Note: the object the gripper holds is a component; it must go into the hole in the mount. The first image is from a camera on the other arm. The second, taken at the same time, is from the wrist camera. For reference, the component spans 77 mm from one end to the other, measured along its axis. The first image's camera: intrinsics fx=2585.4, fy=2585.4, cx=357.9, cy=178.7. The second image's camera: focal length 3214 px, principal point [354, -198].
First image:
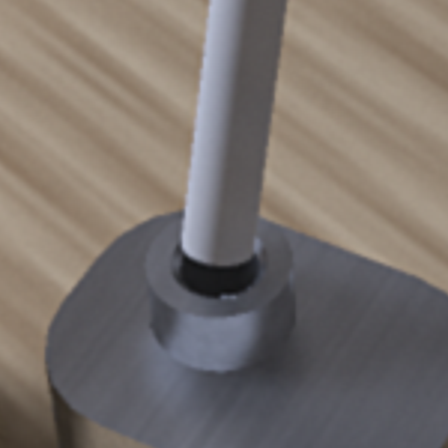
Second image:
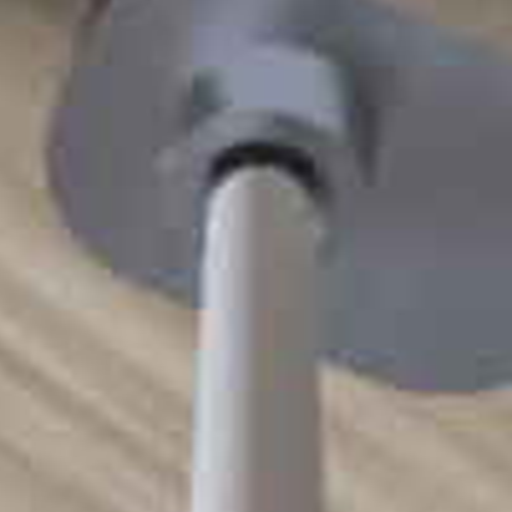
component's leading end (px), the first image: [217, 246]
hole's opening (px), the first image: [219, 262]
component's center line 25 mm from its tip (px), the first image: [247, 15]
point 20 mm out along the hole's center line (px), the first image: [208, 116]
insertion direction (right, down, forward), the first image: [0.01, 0.69, 0.72]
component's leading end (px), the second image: [260, 216]
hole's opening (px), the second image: [265, 196]
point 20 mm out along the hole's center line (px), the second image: [225, 378]
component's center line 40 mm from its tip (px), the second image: [259, 438]
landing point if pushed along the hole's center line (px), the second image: [265, 196]
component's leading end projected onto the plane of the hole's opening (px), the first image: [219, 262]
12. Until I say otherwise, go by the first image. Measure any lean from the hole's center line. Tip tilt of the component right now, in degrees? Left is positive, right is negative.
+10°
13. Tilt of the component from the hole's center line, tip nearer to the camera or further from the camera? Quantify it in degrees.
nearer, 16 degrees
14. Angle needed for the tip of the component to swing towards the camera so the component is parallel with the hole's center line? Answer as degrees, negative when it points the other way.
-16
